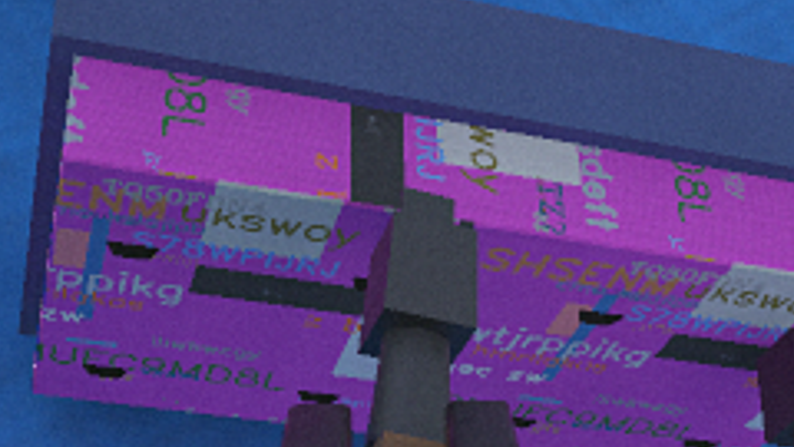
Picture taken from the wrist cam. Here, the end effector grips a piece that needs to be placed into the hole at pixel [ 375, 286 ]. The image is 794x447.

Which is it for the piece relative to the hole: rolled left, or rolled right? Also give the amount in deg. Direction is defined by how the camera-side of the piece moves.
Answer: Hard to tell from this view: somewhere between 3° left and 26° right. I'd look again from closer, or from another side.
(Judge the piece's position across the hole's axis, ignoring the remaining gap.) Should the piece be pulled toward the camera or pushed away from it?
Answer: pushed
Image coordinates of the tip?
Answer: (426, 200)
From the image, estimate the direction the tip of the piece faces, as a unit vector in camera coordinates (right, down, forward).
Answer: [0.08, -0.87, 0.49]
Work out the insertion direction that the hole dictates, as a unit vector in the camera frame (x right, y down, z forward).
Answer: [-0.01, -0.88, 0.48]
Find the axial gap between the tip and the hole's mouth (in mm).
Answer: 1.0 mm
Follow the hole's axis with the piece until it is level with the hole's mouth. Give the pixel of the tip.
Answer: (425, 193)
